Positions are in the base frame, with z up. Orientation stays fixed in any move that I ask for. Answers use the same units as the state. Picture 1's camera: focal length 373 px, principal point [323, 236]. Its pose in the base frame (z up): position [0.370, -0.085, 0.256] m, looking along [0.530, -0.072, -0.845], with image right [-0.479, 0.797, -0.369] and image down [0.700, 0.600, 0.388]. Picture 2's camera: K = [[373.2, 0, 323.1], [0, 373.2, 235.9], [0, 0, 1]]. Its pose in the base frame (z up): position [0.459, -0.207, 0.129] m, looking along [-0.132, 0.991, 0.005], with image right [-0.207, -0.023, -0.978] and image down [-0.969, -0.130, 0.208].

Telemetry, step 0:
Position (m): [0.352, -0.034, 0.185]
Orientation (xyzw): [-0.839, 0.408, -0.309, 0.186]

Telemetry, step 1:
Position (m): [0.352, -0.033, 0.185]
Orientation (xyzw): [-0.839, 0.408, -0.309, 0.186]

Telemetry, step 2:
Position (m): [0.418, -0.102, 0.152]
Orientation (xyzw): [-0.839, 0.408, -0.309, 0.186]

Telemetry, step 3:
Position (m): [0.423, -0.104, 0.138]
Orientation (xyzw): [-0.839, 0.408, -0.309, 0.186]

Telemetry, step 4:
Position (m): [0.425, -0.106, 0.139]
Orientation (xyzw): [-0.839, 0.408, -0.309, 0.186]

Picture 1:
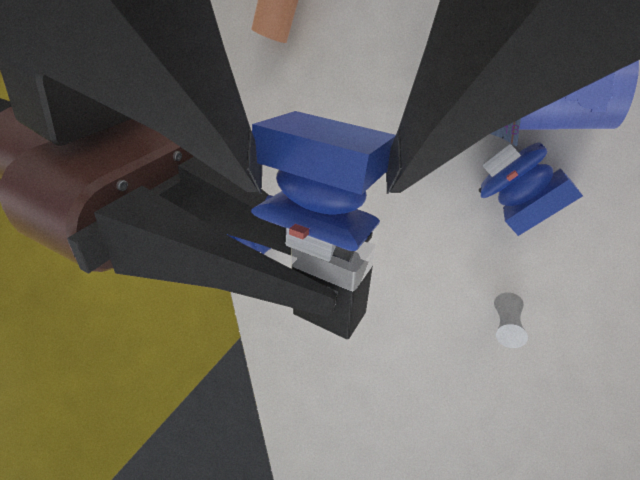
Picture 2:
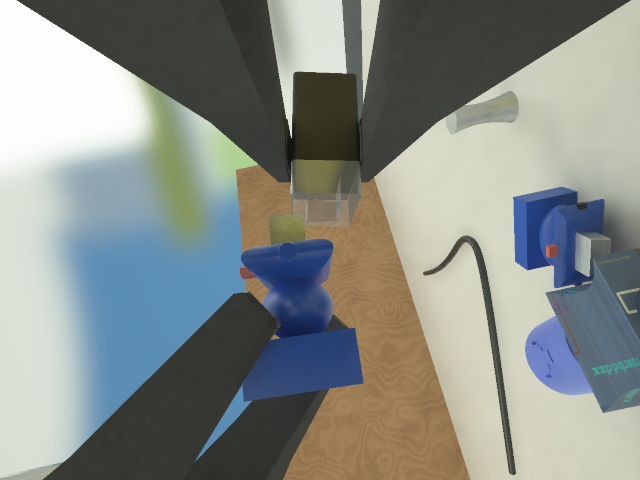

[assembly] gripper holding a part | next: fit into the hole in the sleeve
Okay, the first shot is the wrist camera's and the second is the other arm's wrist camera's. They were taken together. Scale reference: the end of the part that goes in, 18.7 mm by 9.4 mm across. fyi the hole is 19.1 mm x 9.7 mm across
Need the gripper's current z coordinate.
0.139 m
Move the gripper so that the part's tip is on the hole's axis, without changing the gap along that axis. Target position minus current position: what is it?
[-0.004, 0.003, -0.010]
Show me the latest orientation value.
[-0.839, 0.408, -0.309, 0.186]
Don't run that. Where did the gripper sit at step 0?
[0.352, -0.034, 0.185]
